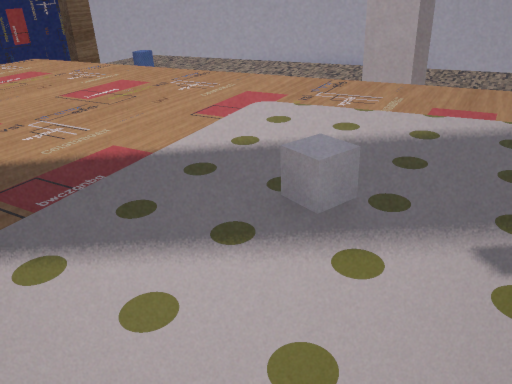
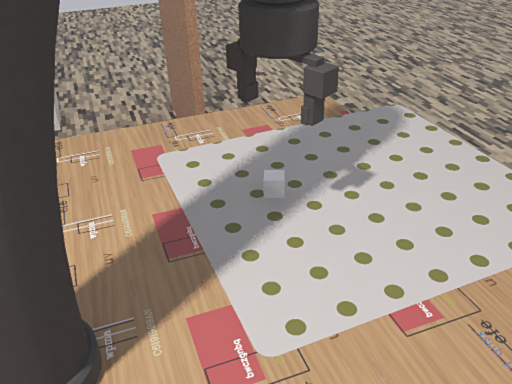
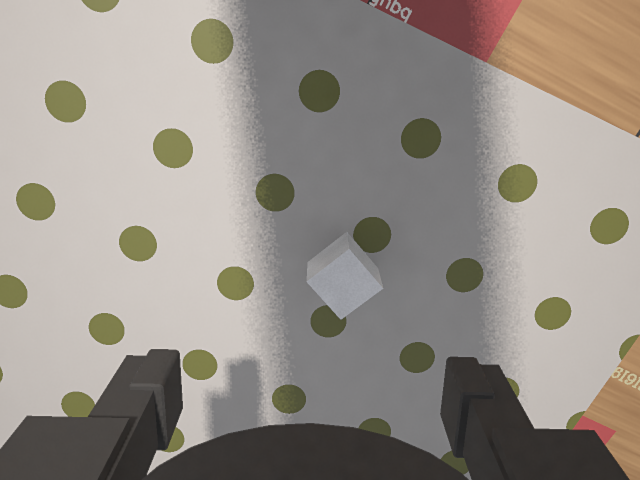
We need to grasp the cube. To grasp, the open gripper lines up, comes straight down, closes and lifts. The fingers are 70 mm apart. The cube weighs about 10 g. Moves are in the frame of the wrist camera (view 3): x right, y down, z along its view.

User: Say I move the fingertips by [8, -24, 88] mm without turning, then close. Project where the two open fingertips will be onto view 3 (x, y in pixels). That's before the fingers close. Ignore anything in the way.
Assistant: [251, 271] and [415, 275]

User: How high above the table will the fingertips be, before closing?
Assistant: 14 mm

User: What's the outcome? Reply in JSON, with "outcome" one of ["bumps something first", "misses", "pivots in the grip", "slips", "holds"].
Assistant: {"outcome": "holds"}

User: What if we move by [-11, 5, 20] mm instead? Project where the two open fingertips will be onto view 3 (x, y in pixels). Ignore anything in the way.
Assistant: [162, 378] and [392, 384]

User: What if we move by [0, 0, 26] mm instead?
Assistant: [202, 359] and [424, 364]

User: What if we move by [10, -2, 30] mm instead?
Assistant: [234, 350] and [452, 355]

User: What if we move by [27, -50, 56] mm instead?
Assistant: [293, 207] and [483, 212]
